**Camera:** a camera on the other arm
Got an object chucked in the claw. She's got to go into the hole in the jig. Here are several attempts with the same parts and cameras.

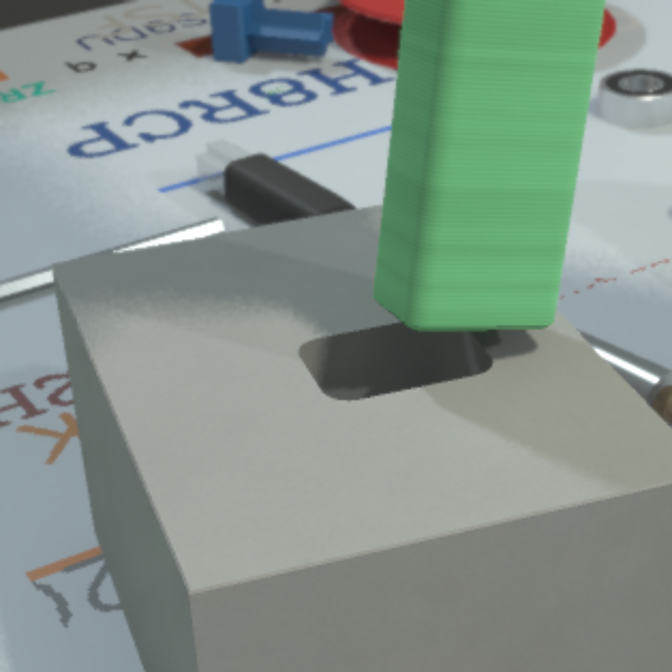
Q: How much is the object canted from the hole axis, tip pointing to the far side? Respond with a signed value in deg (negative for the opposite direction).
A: -12
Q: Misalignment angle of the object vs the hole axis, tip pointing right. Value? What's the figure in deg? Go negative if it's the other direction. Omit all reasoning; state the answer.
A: -7
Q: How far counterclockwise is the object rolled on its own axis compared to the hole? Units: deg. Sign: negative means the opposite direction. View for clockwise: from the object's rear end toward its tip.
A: 2
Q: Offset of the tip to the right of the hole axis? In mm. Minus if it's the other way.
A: 10
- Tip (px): (462, 314)
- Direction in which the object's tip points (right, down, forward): [-0.09, 0.90, 0.42]

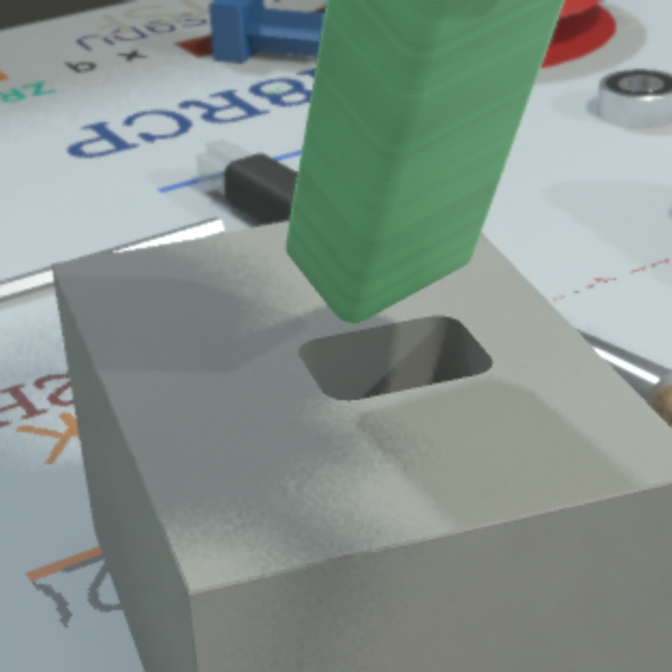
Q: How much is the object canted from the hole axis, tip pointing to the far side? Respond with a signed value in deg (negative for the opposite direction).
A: 29
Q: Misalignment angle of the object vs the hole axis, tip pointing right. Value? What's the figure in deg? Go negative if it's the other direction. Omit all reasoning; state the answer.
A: -10
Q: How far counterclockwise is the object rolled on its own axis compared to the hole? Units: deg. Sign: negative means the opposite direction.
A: 19
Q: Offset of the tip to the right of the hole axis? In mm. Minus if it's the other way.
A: -2
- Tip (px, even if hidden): (378, 252)
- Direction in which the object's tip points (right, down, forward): [-0.12, 0.41, 0.91]

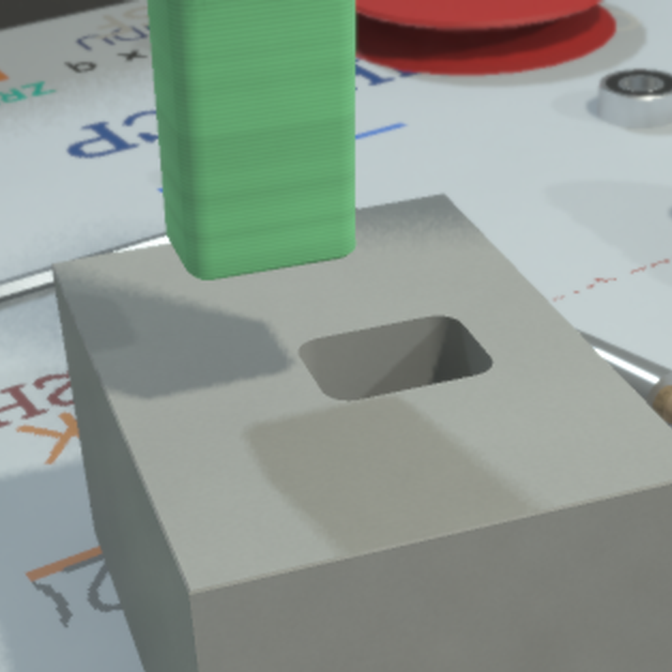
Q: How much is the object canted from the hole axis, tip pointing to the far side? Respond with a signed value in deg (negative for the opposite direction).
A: 1
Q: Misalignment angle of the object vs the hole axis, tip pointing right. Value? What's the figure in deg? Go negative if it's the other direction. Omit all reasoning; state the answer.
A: -2
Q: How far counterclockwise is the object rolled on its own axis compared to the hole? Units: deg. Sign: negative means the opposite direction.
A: 1
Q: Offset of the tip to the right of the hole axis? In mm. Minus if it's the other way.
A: -18
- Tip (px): (260, 245)
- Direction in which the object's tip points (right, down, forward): [0.02, 0.79, 0.61]

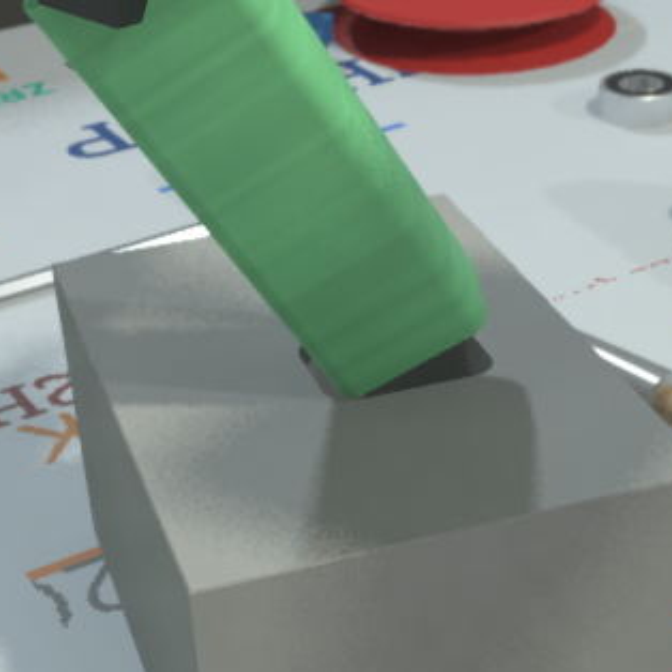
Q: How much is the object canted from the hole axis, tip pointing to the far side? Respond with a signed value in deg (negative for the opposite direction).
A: 12
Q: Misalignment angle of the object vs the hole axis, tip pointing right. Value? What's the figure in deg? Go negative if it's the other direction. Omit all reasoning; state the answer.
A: 29
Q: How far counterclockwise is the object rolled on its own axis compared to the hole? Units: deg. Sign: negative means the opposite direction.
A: -15
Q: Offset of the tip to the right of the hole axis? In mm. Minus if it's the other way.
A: 2
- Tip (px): (411, 332)
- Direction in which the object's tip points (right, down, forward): [0.53, 0.57, 0.63]

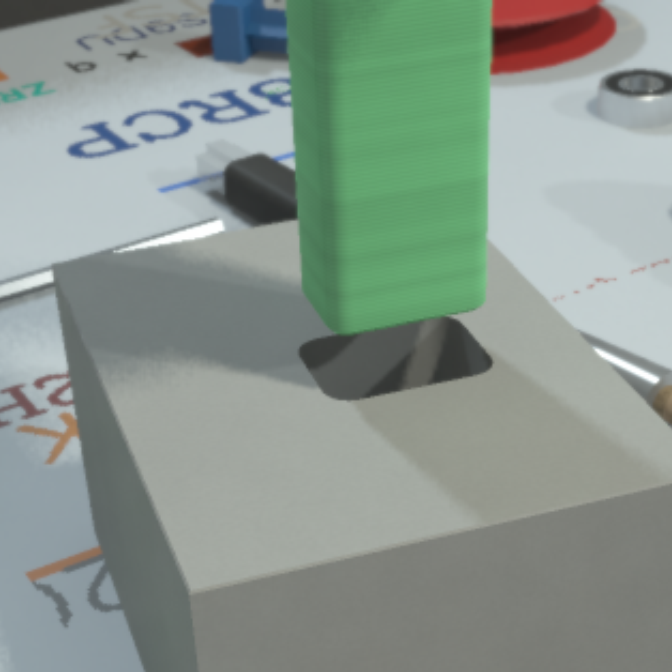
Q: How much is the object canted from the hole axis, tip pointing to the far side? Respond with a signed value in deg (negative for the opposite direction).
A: 0
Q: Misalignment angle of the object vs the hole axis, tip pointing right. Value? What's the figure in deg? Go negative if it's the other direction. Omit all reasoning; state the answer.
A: 0
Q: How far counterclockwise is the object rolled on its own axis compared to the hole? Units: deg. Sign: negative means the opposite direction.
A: 0
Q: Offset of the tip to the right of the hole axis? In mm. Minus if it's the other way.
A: 0
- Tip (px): (393, 299)
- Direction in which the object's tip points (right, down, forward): [0.05, 0.80, 0.60]

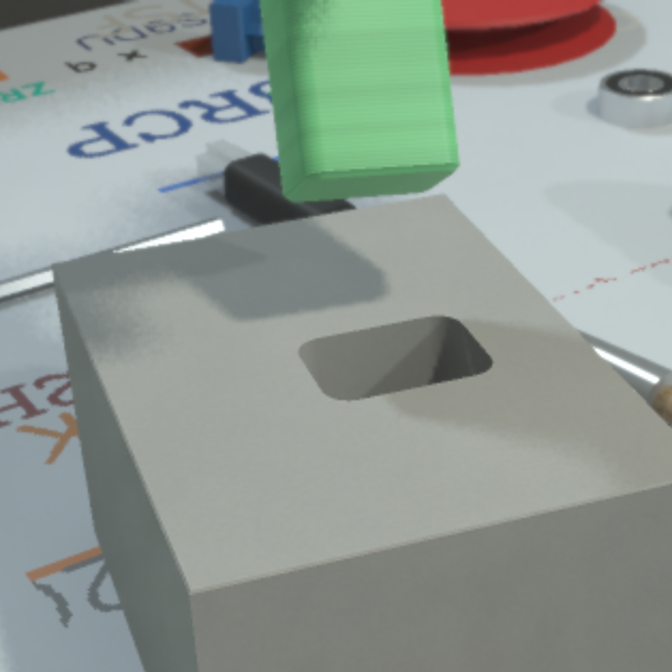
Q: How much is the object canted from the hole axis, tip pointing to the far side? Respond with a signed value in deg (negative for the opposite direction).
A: -34
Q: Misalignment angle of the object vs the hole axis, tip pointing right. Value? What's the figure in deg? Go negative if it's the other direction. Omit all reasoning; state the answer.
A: 5
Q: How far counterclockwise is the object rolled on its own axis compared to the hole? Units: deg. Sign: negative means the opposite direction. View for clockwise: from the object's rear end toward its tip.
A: 0
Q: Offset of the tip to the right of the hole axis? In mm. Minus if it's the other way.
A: -3
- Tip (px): (371, 186)
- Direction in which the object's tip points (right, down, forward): [0.12, 0.99, 0.04]

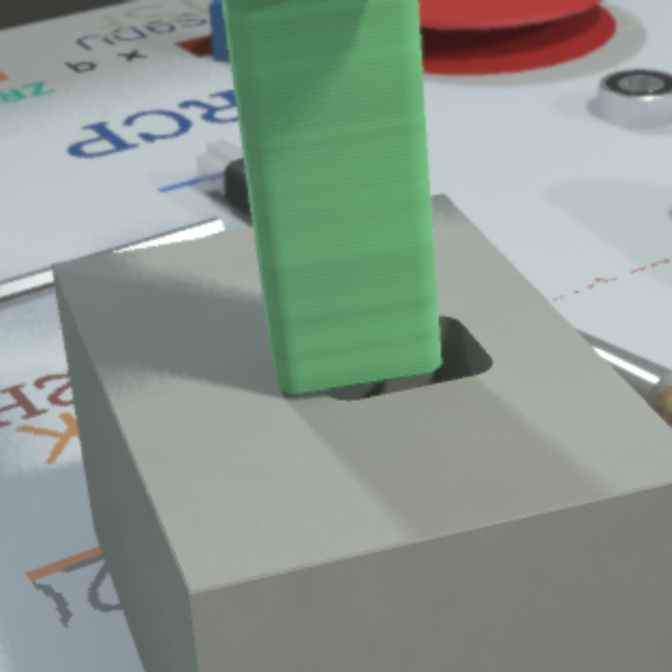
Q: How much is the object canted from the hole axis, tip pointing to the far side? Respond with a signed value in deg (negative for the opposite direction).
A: -1
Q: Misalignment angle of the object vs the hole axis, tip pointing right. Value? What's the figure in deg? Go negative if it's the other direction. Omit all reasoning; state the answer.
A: 3
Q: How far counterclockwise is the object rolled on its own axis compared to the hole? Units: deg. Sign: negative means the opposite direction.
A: -10
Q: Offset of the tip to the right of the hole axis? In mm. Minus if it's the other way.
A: -6
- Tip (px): (354, 359)
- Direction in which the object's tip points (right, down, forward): [0.10, 0.80, 0.59]

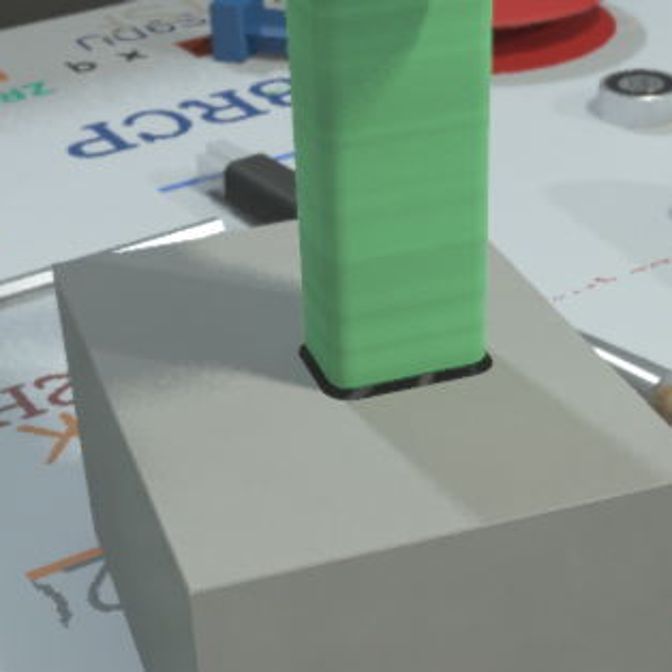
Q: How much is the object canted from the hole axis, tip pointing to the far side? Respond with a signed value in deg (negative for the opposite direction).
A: 0
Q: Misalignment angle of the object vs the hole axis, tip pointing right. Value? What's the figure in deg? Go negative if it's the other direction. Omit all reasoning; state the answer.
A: 0
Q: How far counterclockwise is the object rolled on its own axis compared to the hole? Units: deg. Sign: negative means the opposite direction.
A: 0
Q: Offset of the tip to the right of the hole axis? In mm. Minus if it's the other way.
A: 0
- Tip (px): (394, 353)
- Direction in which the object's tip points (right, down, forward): [0.05, 0.80, 0.60]
